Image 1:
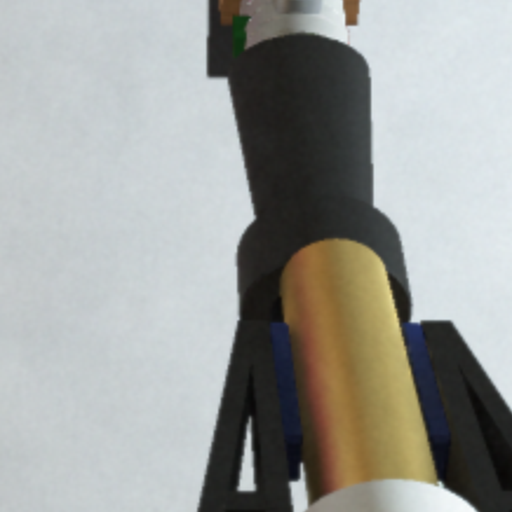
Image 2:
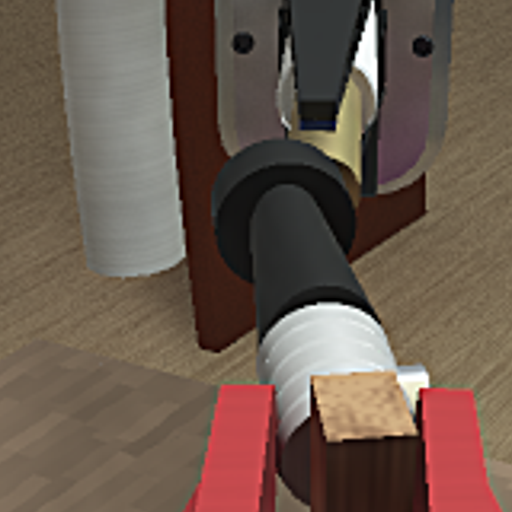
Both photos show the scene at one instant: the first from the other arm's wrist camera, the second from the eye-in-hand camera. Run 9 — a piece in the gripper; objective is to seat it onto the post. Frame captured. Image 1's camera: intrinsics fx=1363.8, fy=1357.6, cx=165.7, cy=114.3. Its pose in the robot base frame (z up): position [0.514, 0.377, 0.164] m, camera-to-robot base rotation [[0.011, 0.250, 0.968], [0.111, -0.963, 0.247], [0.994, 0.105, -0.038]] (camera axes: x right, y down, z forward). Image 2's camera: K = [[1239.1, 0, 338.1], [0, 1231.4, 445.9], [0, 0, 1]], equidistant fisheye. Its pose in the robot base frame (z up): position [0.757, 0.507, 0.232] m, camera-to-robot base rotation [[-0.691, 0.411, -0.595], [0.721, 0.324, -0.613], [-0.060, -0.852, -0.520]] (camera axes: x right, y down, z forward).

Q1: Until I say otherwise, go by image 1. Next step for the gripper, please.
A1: Swing the piece's back end 3° left and 10° away from the camera, pivoting on its leading end. Move the piece 1 mm right and 5 mm toward the camera. Then guide it straight on.
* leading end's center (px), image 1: (325, 315)
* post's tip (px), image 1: (333, 283)
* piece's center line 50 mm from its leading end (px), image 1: (294, 37)
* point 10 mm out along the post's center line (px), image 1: (323, 228)
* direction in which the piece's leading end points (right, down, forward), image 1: [-0.01, 0.62, -0.79]
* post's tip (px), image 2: (320, 192)
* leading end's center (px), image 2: (278, 199)
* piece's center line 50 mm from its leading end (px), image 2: (336, 409)
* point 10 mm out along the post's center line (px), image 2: (318, 225)
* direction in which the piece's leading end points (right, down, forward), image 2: [-0.15, -0.58, 0.80]
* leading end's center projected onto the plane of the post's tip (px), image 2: (279, 193)
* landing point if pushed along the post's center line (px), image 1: (327, 327)
